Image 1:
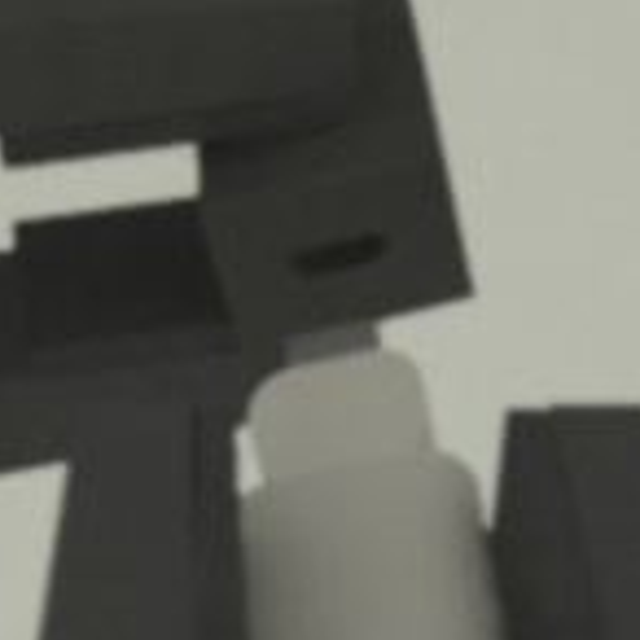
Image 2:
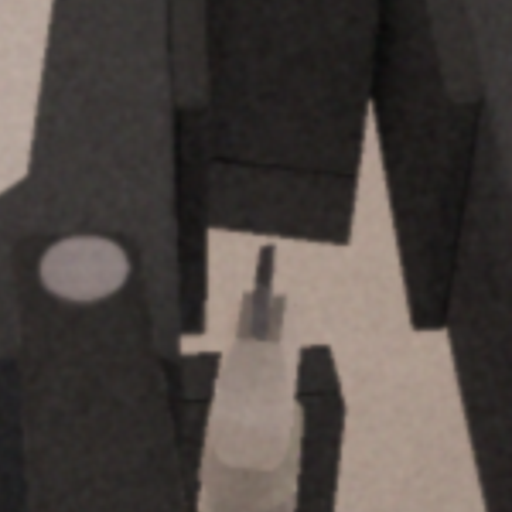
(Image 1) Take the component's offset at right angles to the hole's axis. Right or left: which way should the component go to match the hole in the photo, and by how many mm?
Right, 1.1 mm

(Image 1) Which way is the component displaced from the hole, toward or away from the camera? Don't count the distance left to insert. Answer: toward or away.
away
